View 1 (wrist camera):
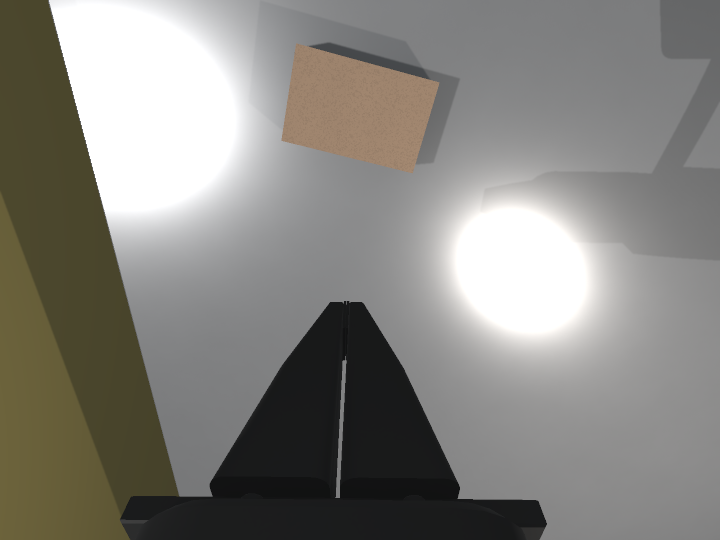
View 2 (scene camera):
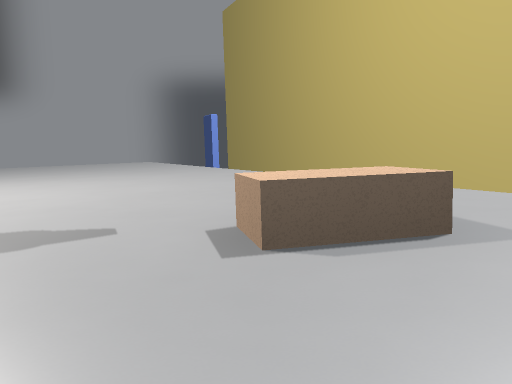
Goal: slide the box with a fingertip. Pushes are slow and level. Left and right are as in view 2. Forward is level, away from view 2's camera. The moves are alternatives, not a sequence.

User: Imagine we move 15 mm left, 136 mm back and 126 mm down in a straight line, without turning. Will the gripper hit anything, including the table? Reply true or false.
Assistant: false

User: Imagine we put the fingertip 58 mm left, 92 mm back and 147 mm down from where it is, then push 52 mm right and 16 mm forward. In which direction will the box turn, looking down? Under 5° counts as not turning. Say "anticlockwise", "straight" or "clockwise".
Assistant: straight

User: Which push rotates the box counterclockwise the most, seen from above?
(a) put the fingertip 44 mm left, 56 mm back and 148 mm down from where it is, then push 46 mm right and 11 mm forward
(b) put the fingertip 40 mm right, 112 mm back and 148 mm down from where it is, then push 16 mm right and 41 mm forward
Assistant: (b)

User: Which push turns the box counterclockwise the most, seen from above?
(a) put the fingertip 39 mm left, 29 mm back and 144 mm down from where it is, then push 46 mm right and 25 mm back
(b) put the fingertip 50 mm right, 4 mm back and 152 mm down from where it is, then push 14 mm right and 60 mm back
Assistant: (a)

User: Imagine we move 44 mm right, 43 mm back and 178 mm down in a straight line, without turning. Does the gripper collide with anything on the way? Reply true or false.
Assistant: true

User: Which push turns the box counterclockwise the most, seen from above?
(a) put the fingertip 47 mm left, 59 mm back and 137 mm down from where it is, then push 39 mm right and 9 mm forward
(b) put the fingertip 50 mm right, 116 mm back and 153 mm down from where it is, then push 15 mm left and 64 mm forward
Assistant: (b)
